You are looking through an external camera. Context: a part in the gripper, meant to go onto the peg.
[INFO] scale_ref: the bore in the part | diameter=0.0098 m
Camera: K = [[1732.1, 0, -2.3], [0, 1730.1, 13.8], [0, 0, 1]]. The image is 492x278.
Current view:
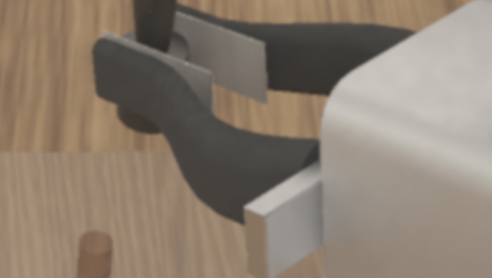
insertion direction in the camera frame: [-0.02, 0.83, 0.55]
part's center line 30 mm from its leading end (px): (154, 17)

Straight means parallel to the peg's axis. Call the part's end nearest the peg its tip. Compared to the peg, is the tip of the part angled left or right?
Right.
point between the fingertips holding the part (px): (132, 47)

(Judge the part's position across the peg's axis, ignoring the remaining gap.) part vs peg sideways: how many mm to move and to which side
11.7 mm, left

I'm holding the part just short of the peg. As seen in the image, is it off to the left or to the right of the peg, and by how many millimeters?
To the right, 11.7 mm

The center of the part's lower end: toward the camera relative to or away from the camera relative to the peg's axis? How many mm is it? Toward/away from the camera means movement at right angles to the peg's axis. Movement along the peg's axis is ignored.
away, 6.4 mm
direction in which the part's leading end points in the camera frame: [0.03, 0.81, 0.59]
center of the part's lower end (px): (151, 112)
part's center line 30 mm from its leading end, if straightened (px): (159, 13)
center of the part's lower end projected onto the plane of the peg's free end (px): (141, 230)
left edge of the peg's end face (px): (78, 240)
